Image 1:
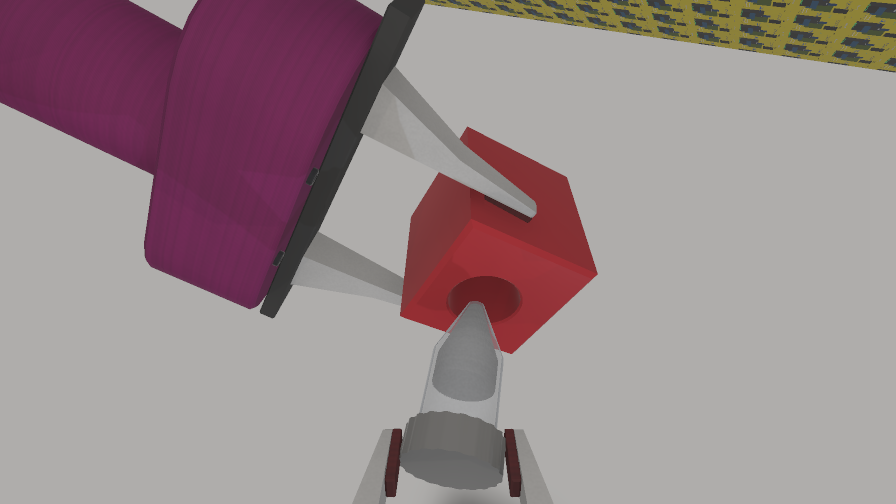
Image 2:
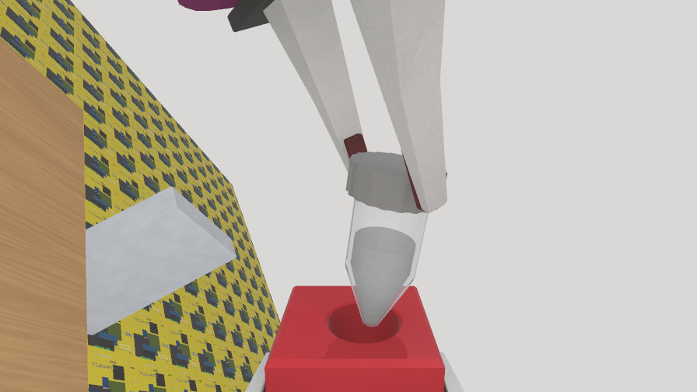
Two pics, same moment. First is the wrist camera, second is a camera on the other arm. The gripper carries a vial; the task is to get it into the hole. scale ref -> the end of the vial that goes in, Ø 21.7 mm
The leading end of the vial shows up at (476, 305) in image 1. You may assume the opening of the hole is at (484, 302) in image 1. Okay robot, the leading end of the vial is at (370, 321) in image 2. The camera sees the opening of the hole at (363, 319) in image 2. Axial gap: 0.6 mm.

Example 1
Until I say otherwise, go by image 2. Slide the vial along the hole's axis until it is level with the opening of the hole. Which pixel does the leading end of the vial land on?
(370, 322)

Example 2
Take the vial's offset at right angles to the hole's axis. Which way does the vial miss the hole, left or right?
right

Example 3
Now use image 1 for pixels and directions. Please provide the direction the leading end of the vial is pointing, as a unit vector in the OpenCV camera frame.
[0.16, -0.71, 0.69]

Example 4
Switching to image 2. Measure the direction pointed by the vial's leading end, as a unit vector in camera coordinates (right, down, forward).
[-0.13, 0.94, 0.31]

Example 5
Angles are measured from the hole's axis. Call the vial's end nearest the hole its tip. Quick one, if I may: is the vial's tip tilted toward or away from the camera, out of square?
Away

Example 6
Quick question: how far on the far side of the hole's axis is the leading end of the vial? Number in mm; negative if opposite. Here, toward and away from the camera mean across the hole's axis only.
-1.9

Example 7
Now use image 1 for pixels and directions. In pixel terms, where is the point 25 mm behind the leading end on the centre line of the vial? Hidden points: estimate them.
(465, 373)

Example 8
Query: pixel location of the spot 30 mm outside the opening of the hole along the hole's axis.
(489, 382)

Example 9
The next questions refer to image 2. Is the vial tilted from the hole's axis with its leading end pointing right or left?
left

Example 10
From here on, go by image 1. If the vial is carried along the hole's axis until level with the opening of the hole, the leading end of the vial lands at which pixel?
(476, 304)

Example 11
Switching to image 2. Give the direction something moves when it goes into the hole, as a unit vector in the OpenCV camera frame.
[0.00, 0.98, 0.21]

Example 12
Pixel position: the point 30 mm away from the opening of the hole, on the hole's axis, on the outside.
(364, 232)

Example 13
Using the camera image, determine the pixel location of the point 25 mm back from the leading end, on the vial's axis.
(382, 252)

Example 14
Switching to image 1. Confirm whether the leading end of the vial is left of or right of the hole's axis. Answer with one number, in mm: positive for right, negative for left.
-2.8

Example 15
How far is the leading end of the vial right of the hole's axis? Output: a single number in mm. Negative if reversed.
-2.8
